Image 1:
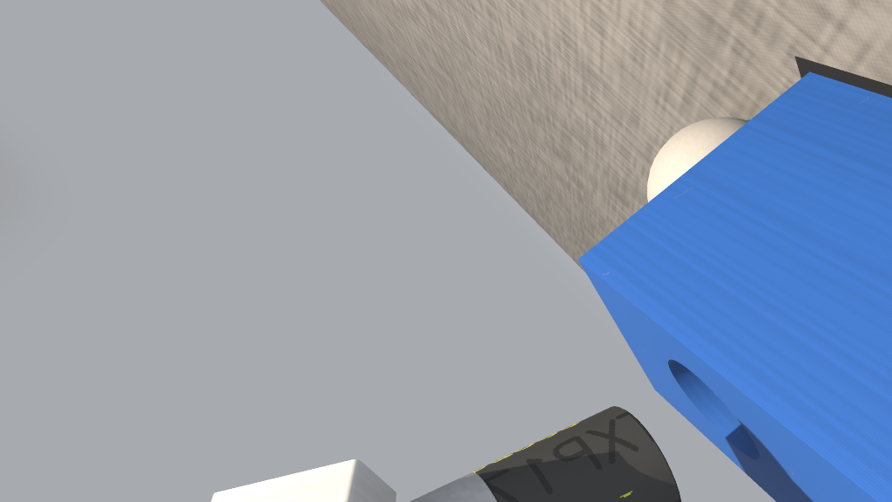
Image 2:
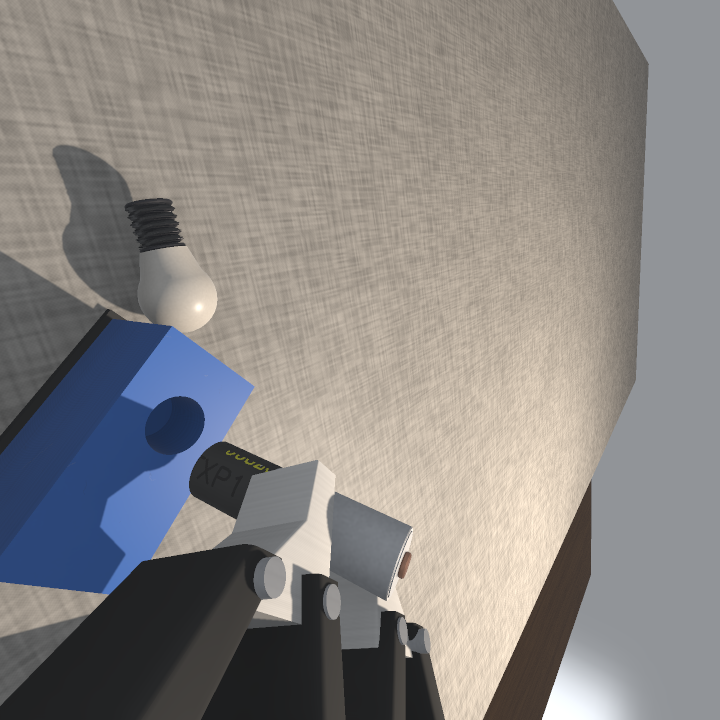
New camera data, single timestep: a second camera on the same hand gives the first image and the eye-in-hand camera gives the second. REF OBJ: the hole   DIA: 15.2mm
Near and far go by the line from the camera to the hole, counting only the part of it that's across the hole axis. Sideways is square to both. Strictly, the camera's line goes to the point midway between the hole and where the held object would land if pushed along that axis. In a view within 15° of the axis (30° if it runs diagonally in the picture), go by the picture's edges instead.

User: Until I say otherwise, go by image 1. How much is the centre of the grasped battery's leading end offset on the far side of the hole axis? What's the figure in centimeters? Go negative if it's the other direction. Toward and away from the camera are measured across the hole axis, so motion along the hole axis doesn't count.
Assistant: -0.94
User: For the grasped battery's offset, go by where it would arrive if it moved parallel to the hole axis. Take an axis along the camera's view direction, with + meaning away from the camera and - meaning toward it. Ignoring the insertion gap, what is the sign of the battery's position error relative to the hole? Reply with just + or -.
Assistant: -
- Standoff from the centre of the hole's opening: 1.15 cm
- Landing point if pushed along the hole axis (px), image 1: [724, 399]
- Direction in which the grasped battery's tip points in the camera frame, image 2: [-0.90, -0.28, 0.34]
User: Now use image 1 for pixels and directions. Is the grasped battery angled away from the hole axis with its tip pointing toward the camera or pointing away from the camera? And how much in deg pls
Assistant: Away, 16°
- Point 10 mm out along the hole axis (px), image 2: [196, 434]
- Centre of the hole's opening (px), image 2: [176, 425]
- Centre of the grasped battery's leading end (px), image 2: [211, 468]
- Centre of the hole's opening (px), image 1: [712, 409]
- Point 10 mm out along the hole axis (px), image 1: [649, 462]
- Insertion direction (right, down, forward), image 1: [0.78, -0.62, 0.07]
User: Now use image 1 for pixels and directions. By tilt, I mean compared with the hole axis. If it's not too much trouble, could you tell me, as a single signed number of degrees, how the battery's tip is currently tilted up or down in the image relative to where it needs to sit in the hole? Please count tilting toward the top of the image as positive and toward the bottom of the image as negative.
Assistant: -12°
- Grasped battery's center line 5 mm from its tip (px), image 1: [605, 485]
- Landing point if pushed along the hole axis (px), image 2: [188, 455]
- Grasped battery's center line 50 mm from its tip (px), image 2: [401, 563]
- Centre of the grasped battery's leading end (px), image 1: [644, 466]
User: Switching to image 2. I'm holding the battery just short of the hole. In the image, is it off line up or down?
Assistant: down
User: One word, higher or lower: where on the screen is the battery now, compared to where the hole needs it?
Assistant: lower
